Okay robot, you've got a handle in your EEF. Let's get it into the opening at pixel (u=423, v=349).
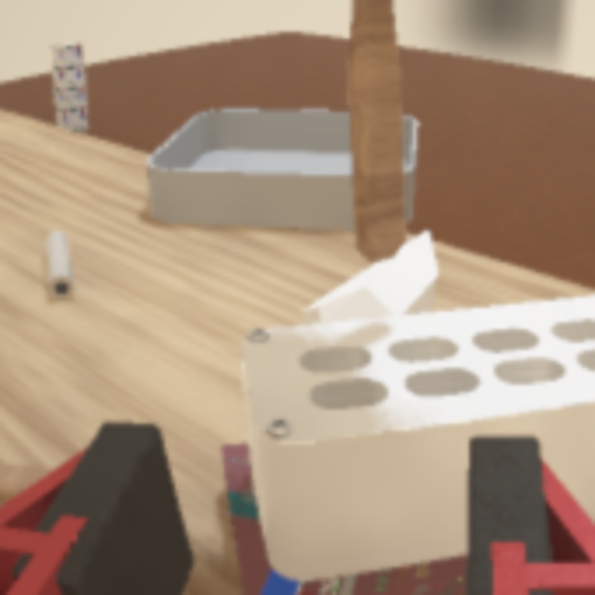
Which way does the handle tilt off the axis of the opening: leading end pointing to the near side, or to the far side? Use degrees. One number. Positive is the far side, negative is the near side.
-6.6
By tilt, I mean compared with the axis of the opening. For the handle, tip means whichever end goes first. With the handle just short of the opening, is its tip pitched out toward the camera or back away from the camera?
Out toward the camera
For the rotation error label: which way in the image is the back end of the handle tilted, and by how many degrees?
Left, 3.9°
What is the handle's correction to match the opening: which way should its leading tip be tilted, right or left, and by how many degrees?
Left, 3.9 degrees
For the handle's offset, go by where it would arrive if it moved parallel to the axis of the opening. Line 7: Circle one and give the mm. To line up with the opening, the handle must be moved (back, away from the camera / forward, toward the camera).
Forward, toward the camera, 16.7 mm
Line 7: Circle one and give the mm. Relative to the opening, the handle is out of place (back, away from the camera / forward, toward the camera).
Back, away from the camera, 16.7 mm
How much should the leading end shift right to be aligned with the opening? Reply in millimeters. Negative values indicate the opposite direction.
12.5
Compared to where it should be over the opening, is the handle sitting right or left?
left
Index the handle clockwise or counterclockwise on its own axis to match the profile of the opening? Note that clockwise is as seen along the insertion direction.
Clockwise
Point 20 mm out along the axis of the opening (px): (426, 284)
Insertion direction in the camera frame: [-0.07, 0.91, 0.40]
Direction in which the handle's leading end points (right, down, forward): [0.01, 0.96, 0.30]
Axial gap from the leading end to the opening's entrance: 20.0 mm
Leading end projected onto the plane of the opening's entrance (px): (380, 320)
